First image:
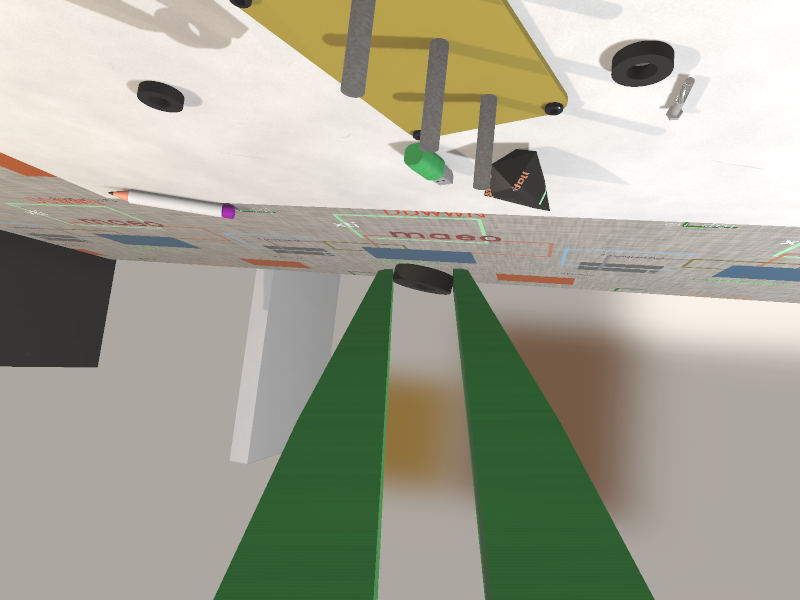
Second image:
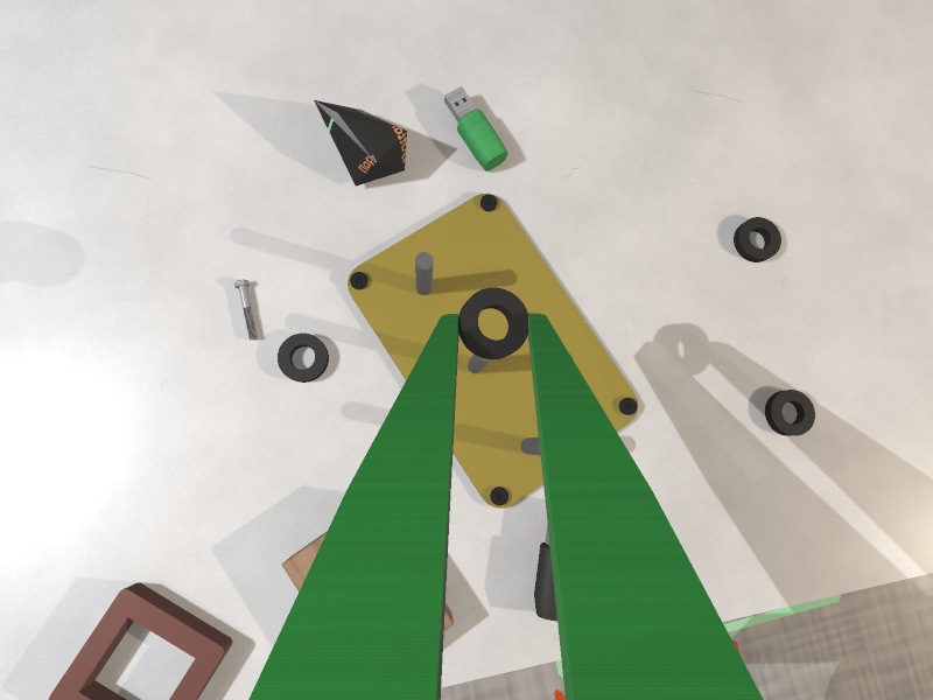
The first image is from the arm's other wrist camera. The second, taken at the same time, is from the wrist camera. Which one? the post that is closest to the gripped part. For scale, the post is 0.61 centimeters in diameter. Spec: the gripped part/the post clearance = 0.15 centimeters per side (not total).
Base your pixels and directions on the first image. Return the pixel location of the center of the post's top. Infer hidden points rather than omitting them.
[428, 148]
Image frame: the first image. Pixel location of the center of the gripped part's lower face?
[424, 271]
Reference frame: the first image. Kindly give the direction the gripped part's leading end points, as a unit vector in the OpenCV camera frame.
[0.23, -0.97, 0.11]
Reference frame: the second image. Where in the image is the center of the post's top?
[485, 352]
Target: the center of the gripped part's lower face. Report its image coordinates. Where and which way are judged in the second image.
[491, 325]
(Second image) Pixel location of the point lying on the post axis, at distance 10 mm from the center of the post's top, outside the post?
[488, 347]
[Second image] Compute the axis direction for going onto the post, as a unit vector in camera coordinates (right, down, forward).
[-0.09, 0.16, 0.98]
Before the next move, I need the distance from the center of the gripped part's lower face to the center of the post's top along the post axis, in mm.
37.9 mm
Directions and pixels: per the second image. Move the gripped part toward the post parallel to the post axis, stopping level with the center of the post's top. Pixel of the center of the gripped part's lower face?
[477, 348]
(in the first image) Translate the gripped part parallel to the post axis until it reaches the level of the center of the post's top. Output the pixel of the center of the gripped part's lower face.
[437, 150]
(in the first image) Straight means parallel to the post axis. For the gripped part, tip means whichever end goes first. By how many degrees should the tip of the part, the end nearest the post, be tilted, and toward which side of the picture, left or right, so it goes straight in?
7.3° to the left
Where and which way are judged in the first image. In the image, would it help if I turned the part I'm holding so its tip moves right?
No
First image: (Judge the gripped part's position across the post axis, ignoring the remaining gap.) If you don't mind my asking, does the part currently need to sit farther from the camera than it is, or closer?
closer
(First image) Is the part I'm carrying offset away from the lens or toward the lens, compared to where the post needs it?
It's offset away from the lens.
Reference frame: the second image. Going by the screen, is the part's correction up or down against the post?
The correction is down on the screen.
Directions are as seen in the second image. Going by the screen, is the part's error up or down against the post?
The error is up on the screen.
